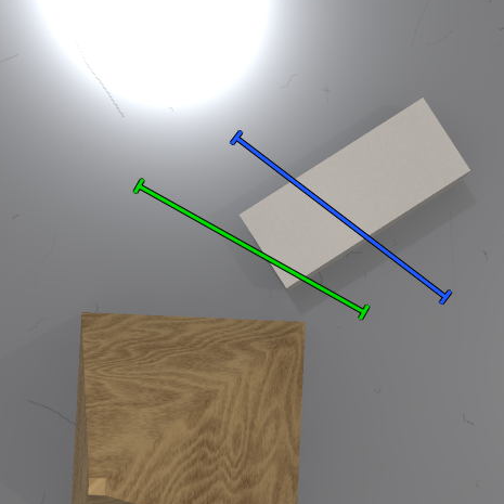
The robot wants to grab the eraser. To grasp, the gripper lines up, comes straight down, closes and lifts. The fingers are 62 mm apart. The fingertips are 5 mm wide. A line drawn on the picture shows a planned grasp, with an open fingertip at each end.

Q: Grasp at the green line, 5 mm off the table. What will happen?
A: A finger catches its edge, and pushes it aside.
